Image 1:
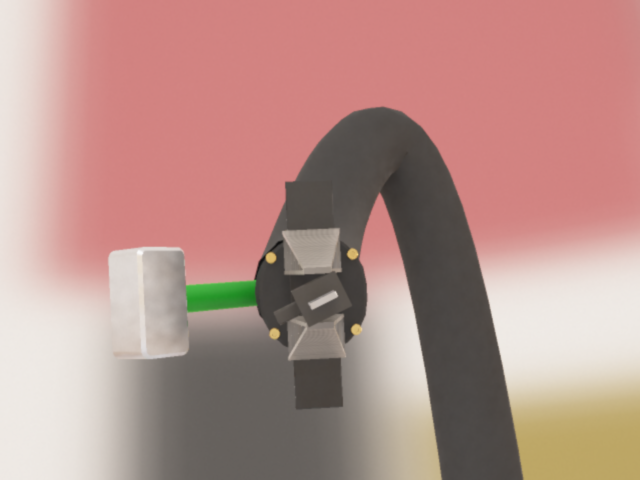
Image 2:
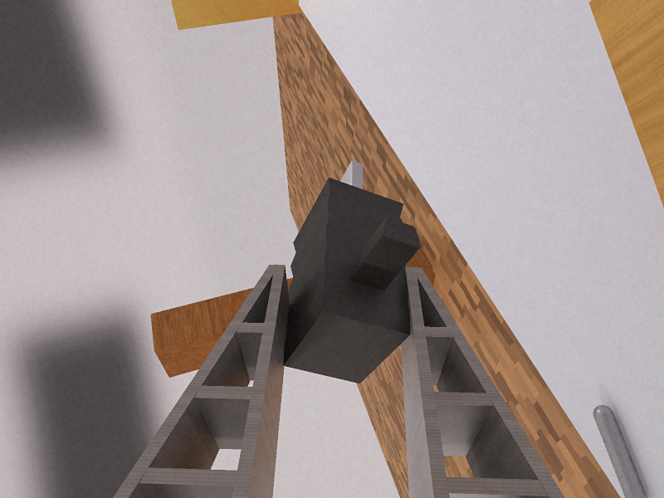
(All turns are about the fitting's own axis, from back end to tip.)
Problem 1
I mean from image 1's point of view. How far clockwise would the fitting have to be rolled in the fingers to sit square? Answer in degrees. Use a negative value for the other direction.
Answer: 24
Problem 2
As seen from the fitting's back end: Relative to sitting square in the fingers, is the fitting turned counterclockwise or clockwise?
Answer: Clockwise
